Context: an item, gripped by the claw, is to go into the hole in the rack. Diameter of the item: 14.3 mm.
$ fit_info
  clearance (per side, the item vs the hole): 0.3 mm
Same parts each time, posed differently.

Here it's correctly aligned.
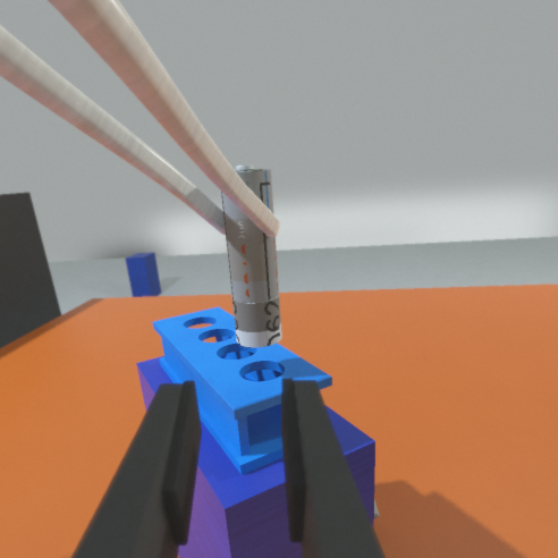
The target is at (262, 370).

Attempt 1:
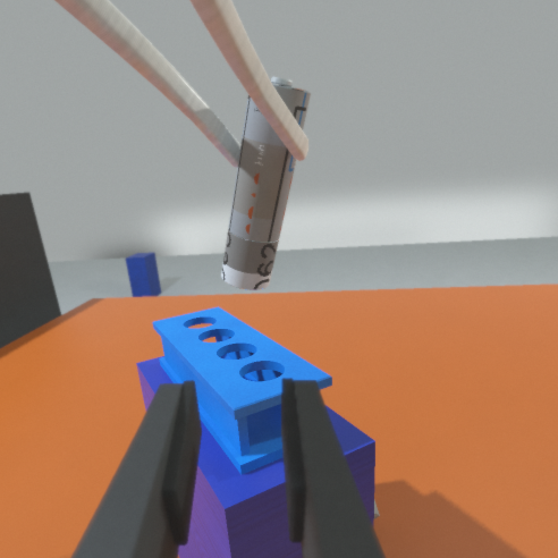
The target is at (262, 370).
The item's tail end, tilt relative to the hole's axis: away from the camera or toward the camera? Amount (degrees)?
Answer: Toward, 11°
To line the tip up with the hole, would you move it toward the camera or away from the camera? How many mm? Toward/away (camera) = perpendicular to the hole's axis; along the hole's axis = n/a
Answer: Away, 2.6 mm
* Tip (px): (245, 279)

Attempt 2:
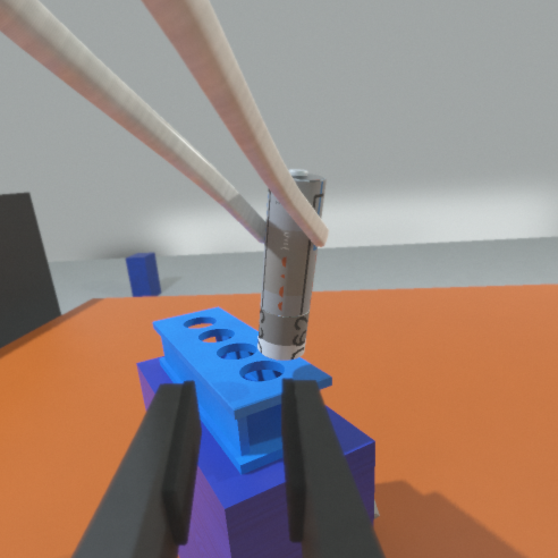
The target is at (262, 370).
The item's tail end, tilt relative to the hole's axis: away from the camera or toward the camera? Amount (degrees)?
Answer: Toward, 7°
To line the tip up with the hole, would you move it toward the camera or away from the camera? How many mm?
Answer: Away, 5.3 mm
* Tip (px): (280, 348)

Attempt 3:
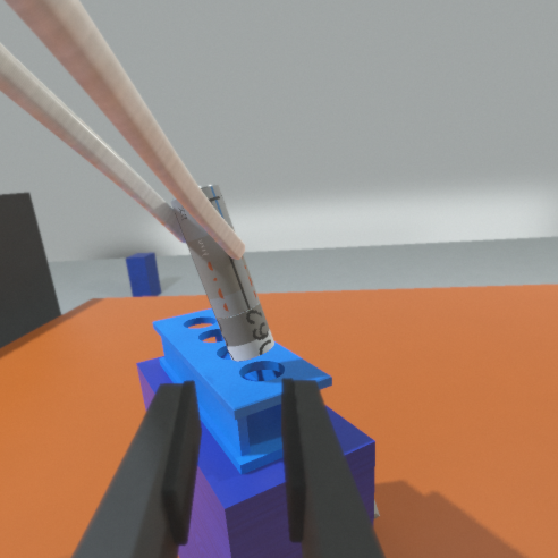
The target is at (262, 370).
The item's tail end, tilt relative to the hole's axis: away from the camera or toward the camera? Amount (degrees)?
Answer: Away, 5°
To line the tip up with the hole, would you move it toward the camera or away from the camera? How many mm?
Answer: Away, 2.4 mm
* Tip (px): (253, 351)

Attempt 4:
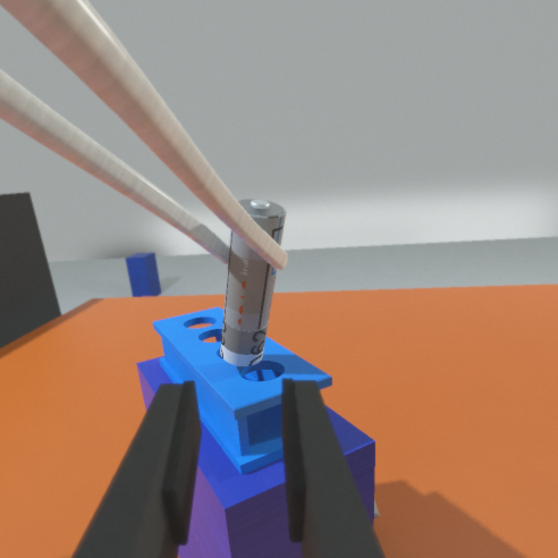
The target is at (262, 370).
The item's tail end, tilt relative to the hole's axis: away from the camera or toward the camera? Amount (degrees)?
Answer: Toward, 15°
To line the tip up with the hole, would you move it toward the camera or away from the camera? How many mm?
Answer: Toward, 6.0 mm
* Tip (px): (241, 353)

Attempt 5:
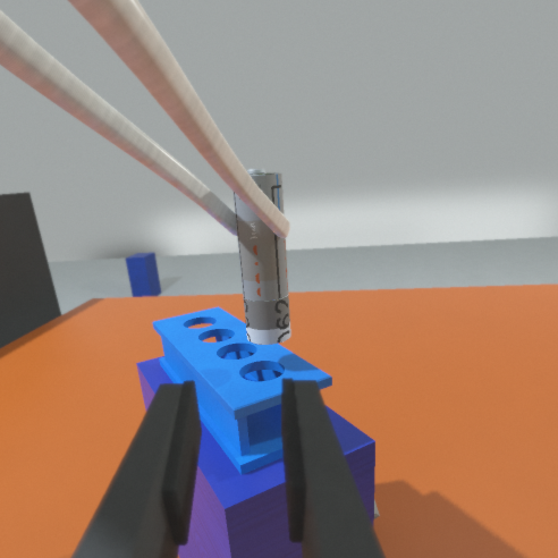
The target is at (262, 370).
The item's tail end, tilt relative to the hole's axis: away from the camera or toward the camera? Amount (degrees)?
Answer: 0°
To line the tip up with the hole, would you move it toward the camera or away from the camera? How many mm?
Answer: Toward, 4.2 mm
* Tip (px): (269, 337)

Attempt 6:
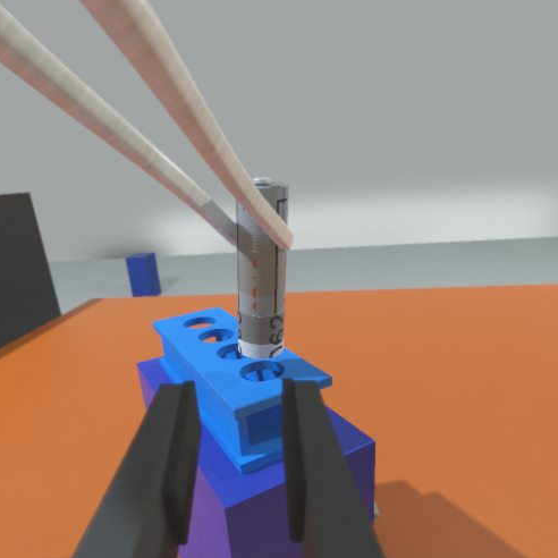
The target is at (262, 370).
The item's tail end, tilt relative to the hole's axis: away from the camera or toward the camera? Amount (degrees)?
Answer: Toward, 4°
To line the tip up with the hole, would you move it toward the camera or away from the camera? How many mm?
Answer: Away, 0.1 mm
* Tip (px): (260, 349)

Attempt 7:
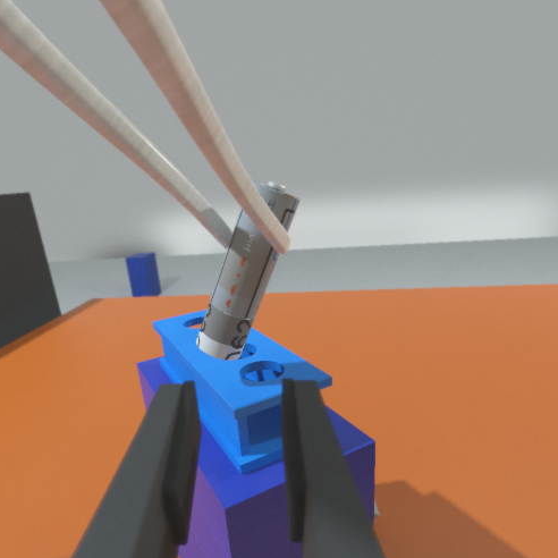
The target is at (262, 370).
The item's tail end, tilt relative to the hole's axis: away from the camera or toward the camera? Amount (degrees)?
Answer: Toward, 3°
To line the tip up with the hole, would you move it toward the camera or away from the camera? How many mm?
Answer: Away, 2.5 mm
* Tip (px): (218, 349)
